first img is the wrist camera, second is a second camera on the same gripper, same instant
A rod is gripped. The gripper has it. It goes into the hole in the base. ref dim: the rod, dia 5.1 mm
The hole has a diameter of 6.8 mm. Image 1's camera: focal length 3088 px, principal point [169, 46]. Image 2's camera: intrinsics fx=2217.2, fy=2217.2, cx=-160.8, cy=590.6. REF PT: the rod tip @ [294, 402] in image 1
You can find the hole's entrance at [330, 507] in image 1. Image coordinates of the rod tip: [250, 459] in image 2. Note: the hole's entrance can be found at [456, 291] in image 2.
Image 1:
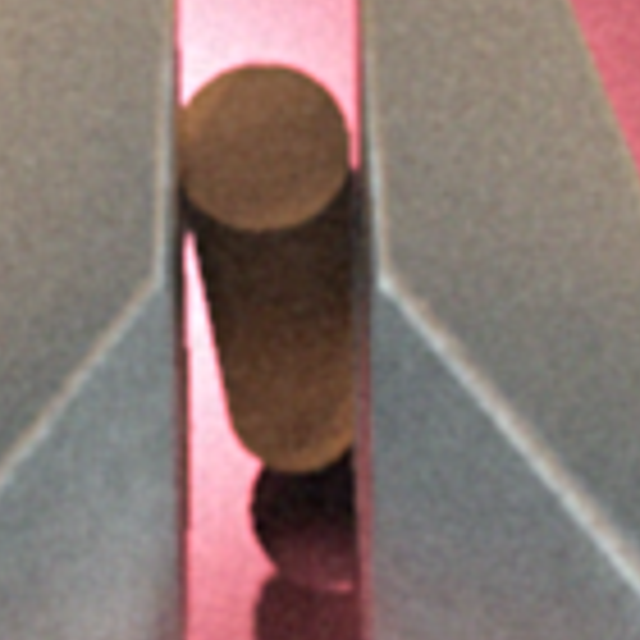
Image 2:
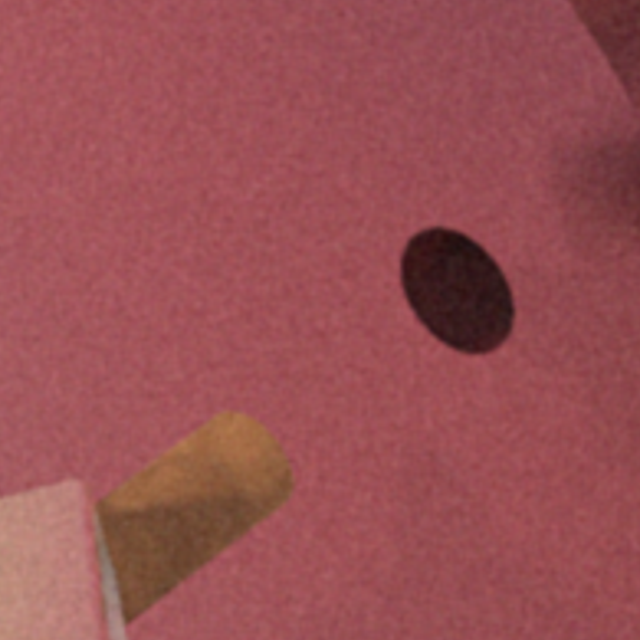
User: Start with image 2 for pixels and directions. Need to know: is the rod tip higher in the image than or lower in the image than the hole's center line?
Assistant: lower
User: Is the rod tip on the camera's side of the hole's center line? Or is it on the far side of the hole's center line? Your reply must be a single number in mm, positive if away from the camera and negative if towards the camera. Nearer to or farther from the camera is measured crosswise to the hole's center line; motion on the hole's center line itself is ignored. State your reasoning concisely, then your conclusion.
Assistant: Image 2: tip at [250, 459], hole at [456, 291]
Image 1: tip at [294, 402], hole at [330, 507]
Let g be the gap along the axis, d the offset away from image 2's camera, and s the offset downward in image 2
s ≈ 1.0 mm
In image 2 it looks 11.6 mm out along the axis: 0.75 g + 0.66 d = 11.6
In image 1 it looks -1.6 mm across the axis (right is positive): -0.63 d - 0.78 s = -1.6
Solving: g = 14.3 mm, d = 1.3 mm
Answer: 1.3
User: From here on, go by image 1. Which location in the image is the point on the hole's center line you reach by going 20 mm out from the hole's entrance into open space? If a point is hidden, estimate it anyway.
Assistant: [338, 372]
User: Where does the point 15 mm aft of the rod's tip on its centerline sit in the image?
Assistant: [278, 277]
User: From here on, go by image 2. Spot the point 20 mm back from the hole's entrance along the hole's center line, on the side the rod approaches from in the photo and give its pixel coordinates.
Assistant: [163, 494]
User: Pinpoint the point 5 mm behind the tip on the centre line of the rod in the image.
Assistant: [175, 516]
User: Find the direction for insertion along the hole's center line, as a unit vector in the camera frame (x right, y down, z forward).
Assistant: [0.76, -0.50, 0.41]
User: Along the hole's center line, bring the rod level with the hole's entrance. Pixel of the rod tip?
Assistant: [452, 318]
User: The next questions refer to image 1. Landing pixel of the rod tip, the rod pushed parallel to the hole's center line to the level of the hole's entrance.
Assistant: [293, 495]
